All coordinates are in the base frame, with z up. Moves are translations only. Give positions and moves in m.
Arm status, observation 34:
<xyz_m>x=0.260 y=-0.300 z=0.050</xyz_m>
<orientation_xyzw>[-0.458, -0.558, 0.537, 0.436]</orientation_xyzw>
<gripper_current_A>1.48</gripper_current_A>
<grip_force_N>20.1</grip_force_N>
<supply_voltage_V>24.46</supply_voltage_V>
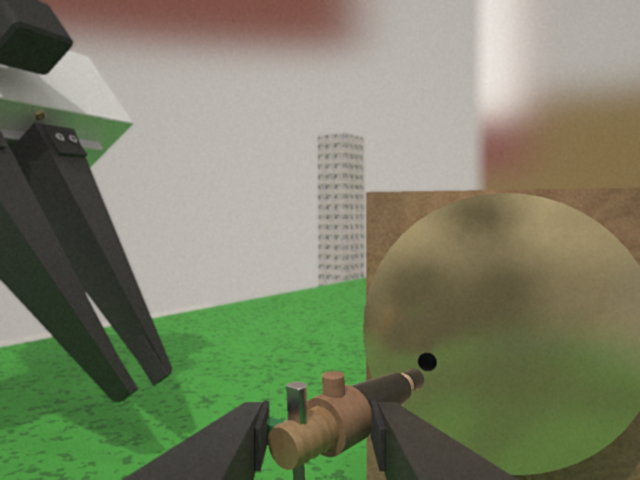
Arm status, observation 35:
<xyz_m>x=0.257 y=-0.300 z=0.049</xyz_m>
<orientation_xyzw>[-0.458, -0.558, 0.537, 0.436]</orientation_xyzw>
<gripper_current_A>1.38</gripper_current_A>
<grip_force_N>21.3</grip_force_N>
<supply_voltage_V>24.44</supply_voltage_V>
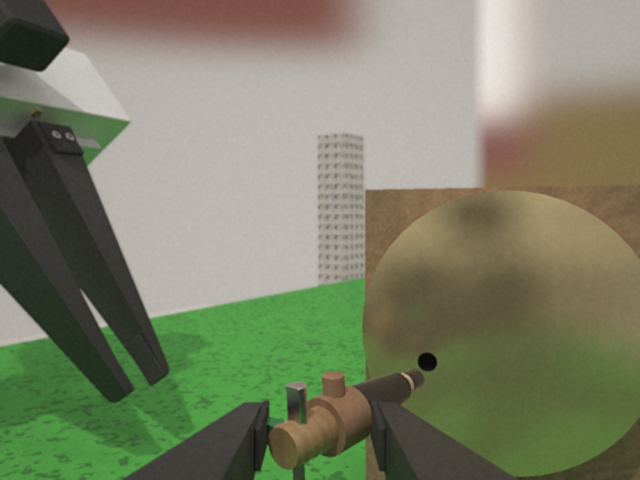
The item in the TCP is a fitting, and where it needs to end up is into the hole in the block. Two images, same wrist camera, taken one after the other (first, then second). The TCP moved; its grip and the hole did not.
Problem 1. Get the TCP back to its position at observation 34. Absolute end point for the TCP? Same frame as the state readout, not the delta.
x=0.260 y=-0.300 z=0.050
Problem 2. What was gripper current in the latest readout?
1.38 A
